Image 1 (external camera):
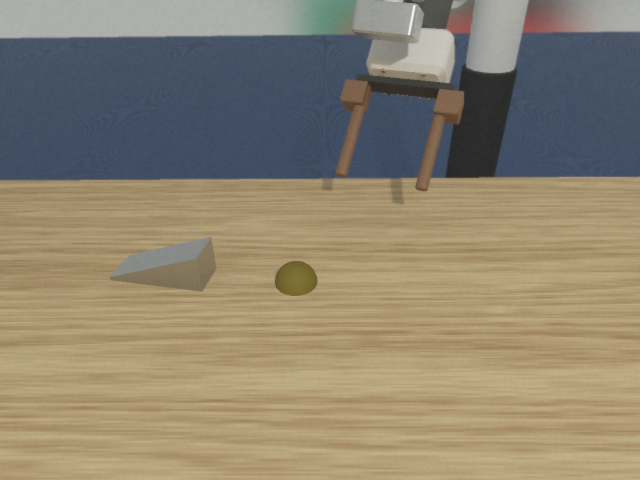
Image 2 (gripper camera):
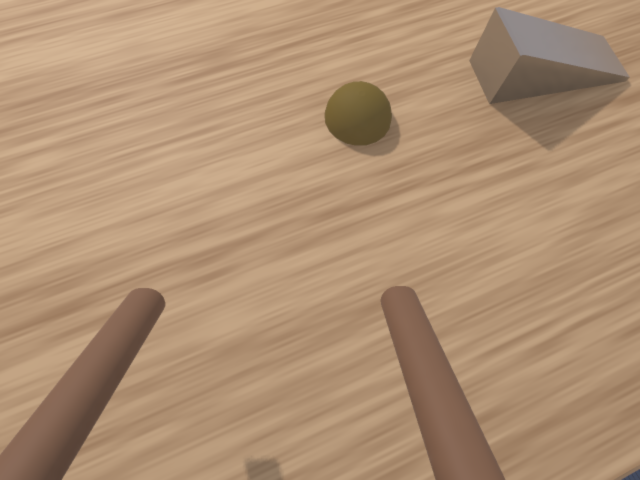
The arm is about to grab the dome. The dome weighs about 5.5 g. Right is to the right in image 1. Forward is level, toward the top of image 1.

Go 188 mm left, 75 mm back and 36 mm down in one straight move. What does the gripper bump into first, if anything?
The steel wedge
